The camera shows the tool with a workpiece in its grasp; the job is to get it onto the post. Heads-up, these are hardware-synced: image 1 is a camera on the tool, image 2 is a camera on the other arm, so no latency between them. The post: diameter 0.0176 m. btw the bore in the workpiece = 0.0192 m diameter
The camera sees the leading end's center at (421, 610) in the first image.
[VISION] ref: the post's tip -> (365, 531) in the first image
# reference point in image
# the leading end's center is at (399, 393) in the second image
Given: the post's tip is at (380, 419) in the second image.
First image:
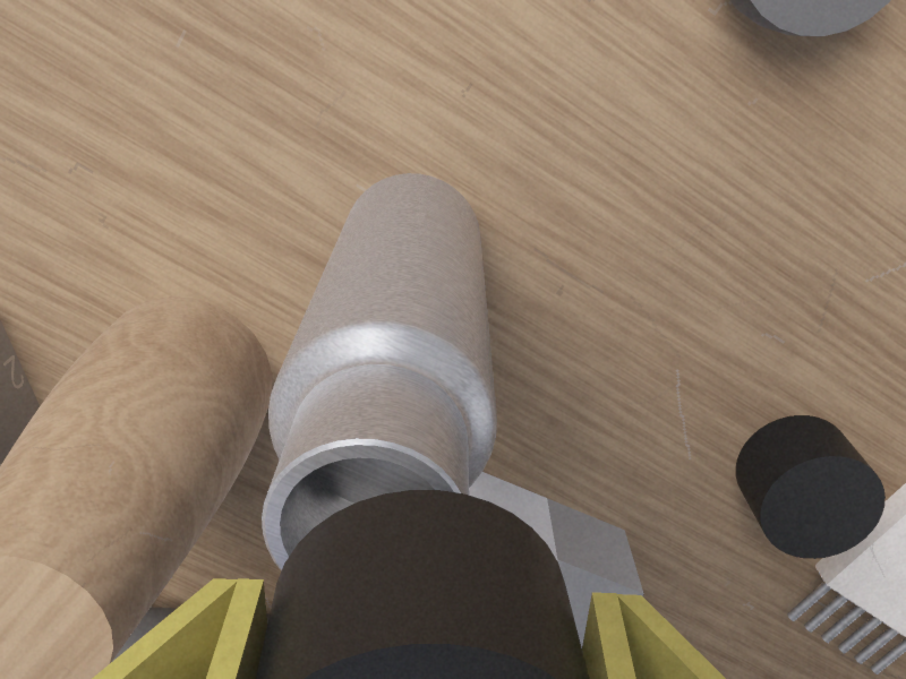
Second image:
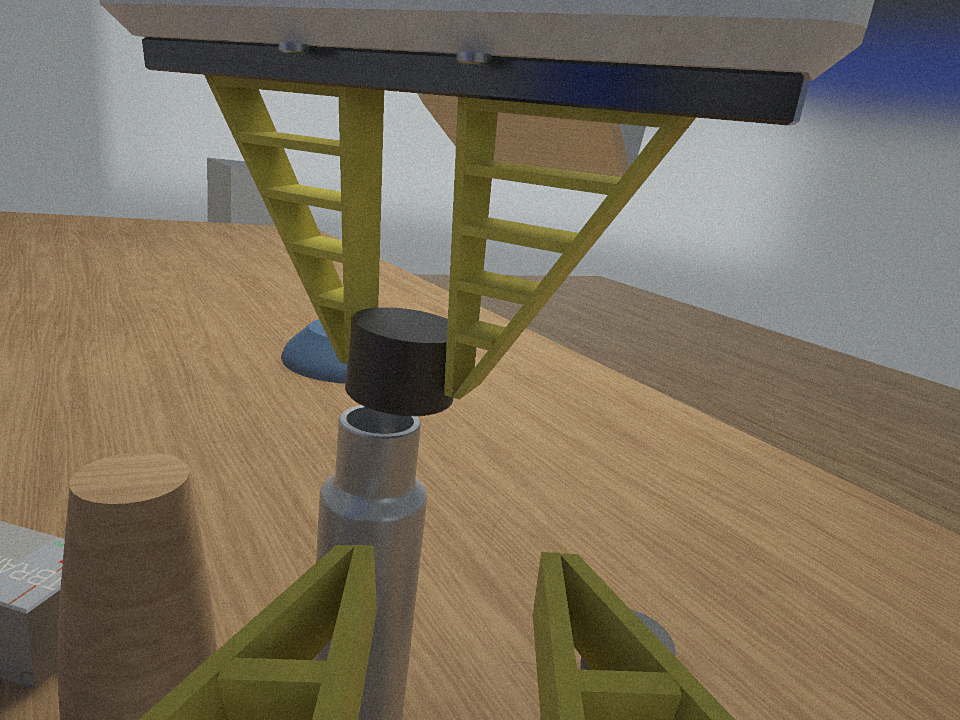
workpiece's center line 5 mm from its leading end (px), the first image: (422, 659)
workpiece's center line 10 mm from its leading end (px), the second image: (406, 347)
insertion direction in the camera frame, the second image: [-0.12, 0.94, 0.30]
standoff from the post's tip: 7.8 mm
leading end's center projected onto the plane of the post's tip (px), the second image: (396, 427)
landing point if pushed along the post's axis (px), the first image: (424, 545)

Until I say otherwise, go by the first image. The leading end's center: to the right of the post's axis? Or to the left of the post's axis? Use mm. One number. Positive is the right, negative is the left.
5.1

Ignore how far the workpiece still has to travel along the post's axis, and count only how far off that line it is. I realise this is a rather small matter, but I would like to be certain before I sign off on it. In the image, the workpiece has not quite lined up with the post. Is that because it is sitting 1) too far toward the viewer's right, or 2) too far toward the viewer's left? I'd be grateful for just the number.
1

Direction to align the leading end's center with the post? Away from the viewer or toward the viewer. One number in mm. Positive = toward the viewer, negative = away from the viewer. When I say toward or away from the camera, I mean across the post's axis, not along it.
0.9

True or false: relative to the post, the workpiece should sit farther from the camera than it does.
False

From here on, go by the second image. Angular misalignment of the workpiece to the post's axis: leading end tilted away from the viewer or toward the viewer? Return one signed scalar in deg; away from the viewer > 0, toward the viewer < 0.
1

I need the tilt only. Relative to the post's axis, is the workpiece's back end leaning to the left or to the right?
right
